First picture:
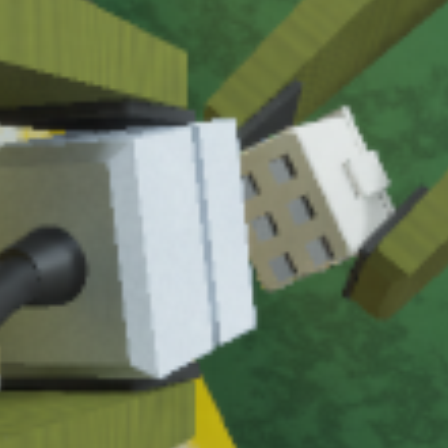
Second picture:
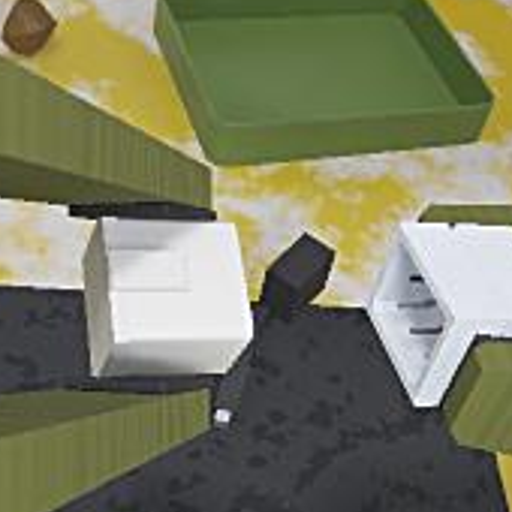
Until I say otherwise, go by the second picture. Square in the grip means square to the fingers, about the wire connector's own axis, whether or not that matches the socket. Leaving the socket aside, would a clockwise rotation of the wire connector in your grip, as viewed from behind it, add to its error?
No
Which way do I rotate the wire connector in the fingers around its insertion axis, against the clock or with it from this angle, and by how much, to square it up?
With the clock, 27°
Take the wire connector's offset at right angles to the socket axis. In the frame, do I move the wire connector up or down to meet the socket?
down
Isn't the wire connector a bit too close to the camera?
No
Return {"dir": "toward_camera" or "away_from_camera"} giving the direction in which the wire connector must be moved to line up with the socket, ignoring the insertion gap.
{"dir": "toward_camera"}
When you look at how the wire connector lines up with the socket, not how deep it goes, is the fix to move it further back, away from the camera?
No
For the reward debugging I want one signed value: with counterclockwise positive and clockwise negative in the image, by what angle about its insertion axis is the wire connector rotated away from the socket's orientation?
-21°
